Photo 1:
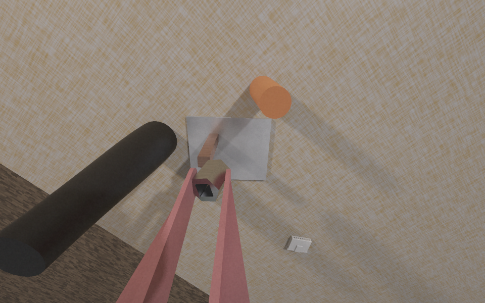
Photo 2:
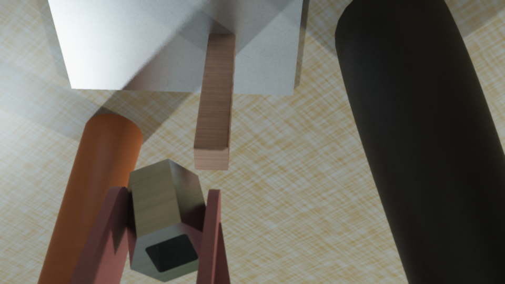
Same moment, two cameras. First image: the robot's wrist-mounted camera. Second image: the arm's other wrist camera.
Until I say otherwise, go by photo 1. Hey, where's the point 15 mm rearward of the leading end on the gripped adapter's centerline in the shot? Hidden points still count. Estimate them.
x=209, y=182

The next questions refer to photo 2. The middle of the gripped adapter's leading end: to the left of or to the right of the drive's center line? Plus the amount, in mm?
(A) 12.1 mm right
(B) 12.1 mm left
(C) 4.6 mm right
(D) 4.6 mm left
B

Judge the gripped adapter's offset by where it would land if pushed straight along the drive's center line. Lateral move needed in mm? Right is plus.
12.1 mm

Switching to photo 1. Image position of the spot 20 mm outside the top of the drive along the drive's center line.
x=198, y=175

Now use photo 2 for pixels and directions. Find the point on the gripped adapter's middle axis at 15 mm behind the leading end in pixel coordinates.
x=168, y=229

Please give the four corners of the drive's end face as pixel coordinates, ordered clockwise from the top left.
x=193, y=145, x=228, y=146, x=228, y=170, x=194, y=169

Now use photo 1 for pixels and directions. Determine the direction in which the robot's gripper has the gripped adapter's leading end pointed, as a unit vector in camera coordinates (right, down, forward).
[0.26, -0.47, 0.84]

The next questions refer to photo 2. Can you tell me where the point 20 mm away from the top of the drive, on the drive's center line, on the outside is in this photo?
x=205, y=216

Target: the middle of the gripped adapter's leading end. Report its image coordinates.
x=161, y=187

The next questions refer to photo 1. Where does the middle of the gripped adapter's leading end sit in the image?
x=217, y=170

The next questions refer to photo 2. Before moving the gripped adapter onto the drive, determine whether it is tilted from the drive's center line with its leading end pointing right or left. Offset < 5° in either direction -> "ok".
Left

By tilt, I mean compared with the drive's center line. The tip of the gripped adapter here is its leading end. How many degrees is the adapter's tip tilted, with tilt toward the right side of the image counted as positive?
-14°

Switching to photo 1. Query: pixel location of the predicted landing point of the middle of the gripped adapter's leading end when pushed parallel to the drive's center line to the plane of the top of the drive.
x=219, y=162

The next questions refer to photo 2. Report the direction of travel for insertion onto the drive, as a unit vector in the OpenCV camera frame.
[0.01, -0.69, 0.72]

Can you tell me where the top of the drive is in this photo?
x=211, y=158

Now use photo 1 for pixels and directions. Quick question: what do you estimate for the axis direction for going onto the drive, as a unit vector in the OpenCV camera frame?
[0.00, -0.40, 0.92]

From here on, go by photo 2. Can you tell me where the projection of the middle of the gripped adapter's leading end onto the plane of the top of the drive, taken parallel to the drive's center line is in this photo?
x=166, y=156

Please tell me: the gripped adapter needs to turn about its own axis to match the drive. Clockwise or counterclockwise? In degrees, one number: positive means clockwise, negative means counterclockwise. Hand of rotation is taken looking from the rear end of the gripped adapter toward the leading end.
15

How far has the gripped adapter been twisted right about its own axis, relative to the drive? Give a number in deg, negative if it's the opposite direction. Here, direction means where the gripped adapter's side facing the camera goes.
-15

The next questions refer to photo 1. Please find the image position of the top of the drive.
x=203, y=162

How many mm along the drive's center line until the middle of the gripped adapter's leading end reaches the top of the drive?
11.4 mm

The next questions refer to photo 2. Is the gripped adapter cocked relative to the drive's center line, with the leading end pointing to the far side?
Yes

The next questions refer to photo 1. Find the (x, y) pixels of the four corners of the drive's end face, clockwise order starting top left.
x=197, y=156, x=209, y=156, x=210, y=167, x=197, y=167

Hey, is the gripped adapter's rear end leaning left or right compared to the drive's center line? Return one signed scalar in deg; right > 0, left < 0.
-12

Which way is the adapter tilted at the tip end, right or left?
Right
